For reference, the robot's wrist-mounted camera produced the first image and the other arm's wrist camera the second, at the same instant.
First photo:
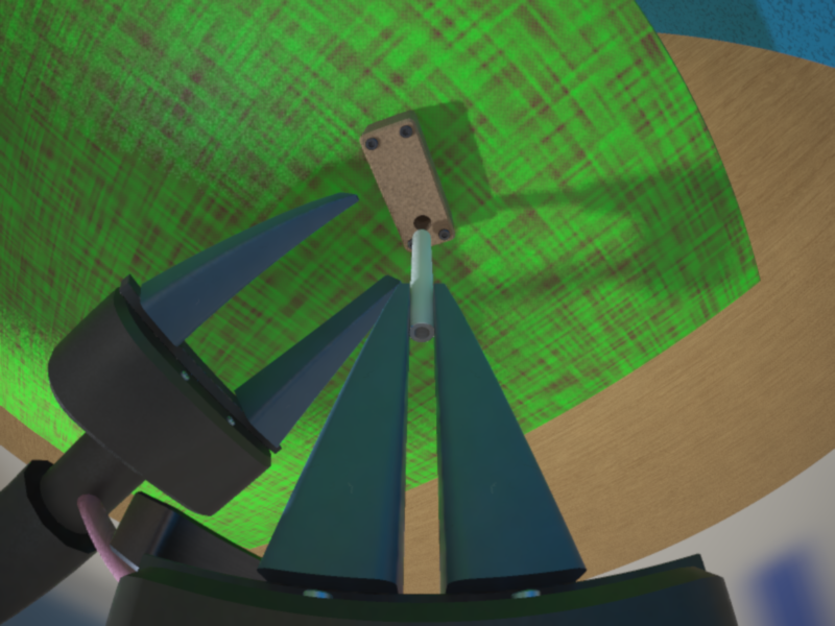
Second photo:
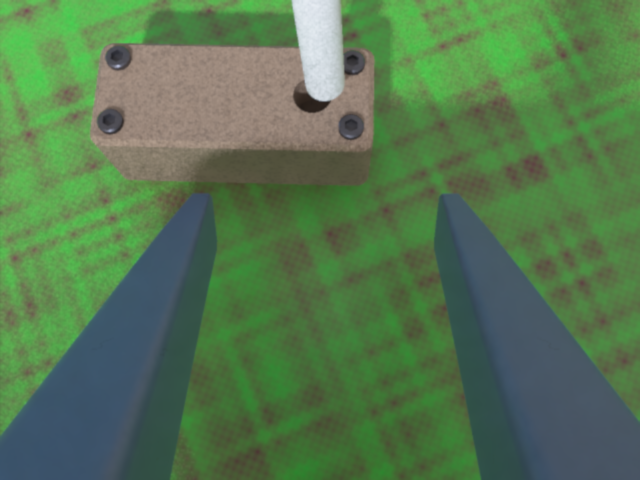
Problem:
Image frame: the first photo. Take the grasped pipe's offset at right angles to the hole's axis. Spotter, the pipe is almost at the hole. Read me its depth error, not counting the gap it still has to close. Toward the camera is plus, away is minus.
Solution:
-4 mm
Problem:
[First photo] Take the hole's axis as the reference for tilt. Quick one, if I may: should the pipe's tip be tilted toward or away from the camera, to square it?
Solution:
Toward
